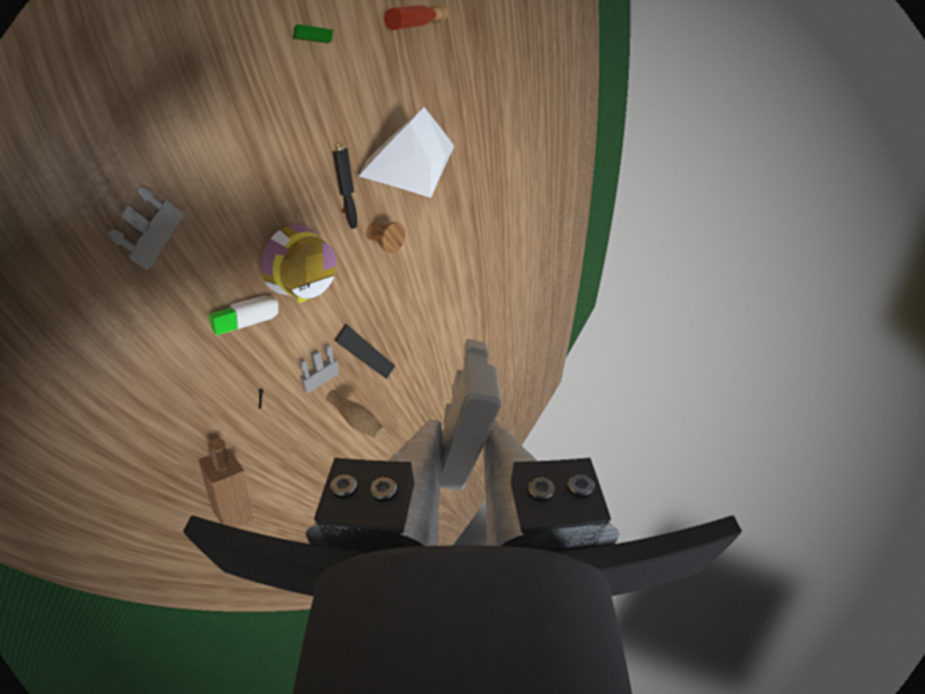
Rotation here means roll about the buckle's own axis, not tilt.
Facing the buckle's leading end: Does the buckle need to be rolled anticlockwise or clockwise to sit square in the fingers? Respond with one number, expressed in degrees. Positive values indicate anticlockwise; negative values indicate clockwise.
-15
